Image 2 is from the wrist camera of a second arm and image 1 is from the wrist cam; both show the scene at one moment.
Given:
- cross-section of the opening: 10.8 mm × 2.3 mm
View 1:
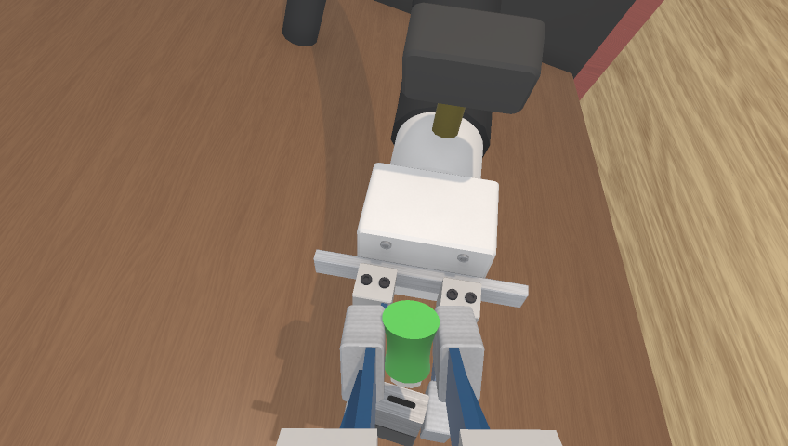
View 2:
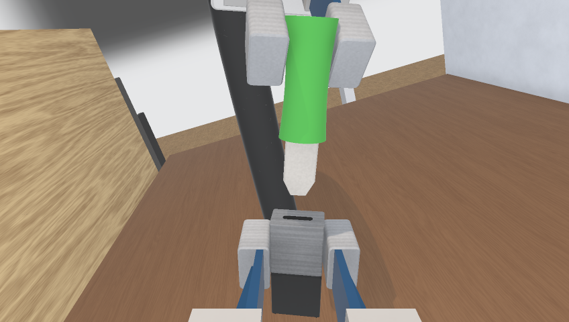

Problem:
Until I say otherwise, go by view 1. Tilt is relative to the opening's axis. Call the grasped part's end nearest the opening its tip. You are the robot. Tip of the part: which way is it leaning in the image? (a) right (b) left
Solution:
a
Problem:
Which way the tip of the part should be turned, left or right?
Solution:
It should be turned to the left.
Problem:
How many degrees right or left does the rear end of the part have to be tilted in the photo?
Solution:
3° right.
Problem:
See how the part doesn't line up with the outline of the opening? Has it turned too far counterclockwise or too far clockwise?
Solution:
counterclockwise
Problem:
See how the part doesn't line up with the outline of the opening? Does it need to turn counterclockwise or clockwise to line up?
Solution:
clockwise
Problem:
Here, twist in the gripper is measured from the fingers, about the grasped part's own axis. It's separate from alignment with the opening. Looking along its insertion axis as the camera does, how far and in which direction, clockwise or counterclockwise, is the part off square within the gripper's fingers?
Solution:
It's 9° clockwise off square in the fingers.
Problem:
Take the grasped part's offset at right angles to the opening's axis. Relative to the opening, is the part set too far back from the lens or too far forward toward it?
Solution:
Too far back from the lens, 2 mm.
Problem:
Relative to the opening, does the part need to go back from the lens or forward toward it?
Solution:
Forward toward the lens, 2 mm.
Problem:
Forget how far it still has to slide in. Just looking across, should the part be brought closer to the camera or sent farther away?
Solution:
closer
